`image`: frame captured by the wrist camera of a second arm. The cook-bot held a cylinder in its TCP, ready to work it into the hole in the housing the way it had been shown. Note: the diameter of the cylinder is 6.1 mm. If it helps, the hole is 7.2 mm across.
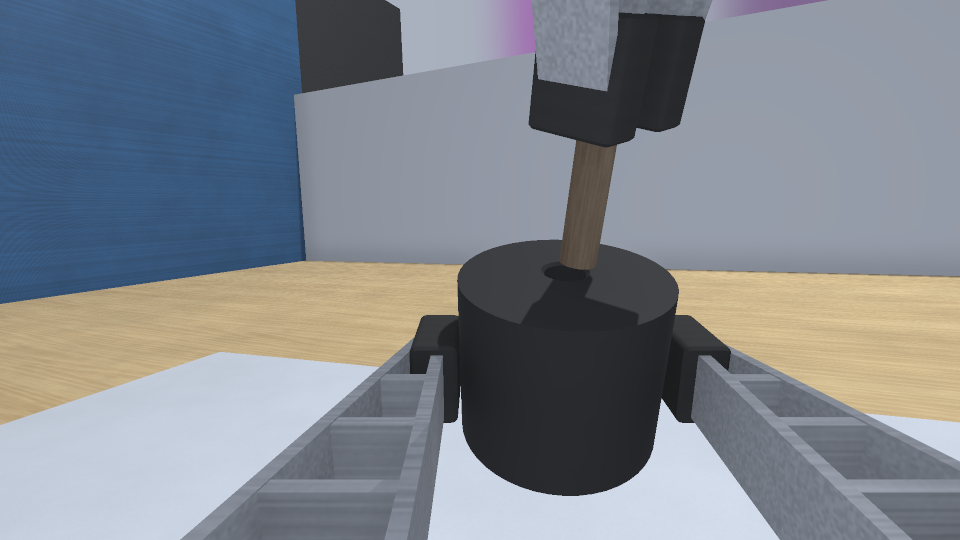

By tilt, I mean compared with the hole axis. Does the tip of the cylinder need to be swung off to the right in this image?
Yes.
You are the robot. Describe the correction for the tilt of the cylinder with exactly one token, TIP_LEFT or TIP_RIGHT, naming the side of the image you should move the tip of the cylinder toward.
TIP_RIGHT
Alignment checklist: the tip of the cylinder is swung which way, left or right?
left
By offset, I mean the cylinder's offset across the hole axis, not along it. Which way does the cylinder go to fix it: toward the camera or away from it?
Away from the camera, 1.2 mm.
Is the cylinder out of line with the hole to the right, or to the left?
right
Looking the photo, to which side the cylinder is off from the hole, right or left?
Right
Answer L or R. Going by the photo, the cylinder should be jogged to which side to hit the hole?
L
